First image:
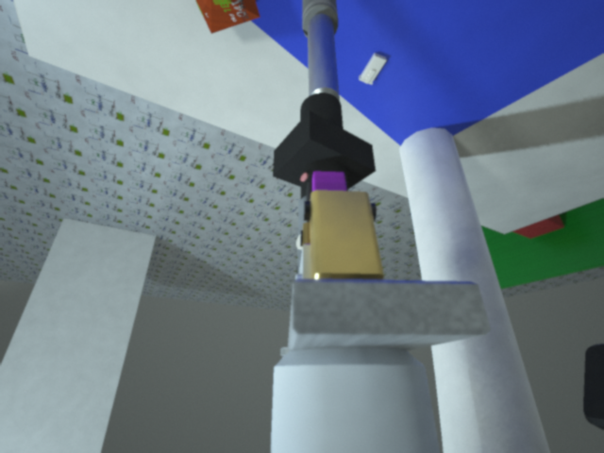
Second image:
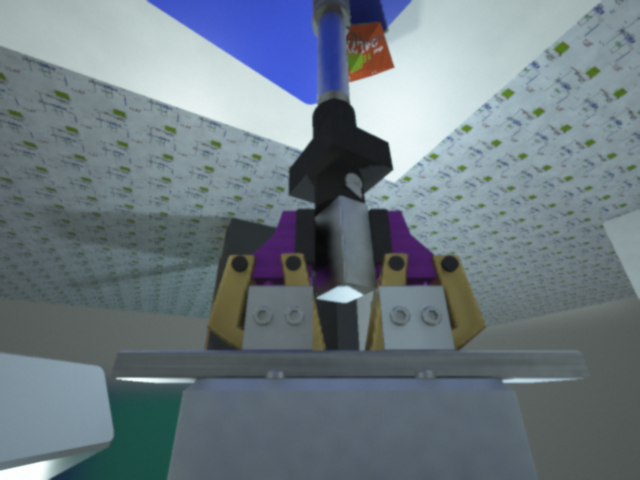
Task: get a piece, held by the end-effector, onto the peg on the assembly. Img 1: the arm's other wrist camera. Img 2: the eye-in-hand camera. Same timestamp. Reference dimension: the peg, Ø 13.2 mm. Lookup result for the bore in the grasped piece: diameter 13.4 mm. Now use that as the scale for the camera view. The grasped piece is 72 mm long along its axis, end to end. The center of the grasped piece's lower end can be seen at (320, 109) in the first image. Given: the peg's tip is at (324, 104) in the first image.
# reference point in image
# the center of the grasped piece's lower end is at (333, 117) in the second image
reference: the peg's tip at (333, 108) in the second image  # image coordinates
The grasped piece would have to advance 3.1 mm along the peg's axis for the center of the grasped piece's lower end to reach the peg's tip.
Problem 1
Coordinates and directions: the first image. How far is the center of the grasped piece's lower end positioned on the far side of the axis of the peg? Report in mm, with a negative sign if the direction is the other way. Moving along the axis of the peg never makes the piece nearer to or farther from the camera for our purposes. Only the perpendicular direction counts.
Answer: -0.3

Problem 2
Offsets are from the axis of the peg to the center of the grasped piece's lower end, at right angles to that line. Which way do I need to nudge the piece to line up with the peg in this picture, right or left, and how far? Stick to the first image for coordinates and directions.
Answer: Right, 1.5 mm

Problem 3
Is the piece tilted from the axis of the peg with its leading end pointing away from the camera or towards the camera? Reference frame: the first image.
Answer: Towards
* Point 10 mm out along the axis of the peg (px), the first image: (325, 121)
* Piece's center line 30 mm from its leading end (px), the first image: (323, 168)
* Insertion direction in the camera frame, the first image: [0.00, -0.89, 0.46]
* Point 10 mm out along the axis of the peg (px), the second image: (334, 126)
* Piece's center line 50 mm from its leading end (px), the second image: (341, 226)
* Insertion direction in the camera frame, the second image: [0.00, -0.89, 0.46]
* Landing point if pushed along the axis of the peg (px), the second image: (333, 111)
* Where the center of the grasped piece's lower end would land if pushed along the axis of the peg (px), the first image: (320, 104)

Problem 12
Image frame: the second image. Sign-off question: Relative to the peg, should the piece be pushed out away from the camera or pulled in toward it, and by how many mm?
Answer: In toward the camera, 1.6 mm

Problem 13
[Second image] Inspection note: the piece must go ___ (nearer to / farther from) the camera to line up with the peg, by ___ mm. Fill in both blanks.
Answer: Nearer to, 1.6 mm
